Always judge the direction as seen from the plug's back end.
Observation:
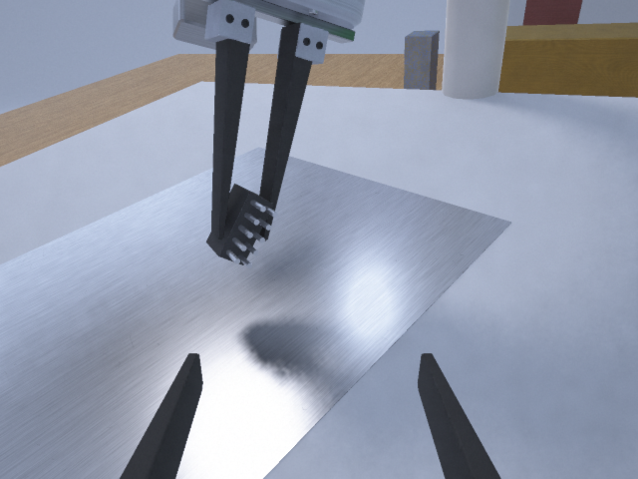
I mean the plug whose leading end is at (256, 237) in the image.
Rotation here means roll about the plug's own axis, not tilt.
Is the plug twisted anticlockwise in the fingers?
yes
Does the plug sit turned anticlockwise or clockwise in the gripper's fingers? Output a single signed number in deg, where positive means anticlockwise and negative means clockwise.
19
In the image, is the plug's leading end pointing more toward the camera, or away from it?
toward
